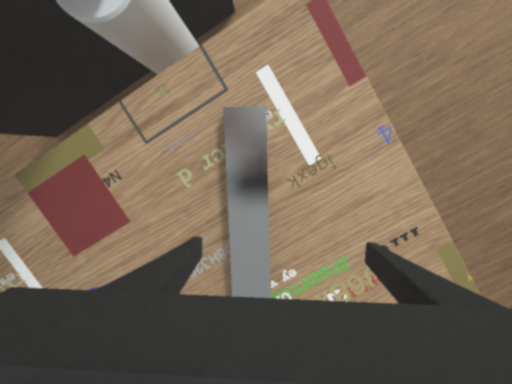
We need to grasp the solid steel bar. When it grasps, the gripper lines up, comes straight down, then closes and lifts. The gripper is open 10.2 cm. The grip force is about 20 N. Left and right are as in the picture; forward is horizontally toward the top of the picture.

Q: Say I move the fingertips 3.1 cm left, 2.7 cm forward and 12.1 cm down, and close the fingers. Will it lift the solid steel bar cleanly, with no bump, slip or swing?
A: No.
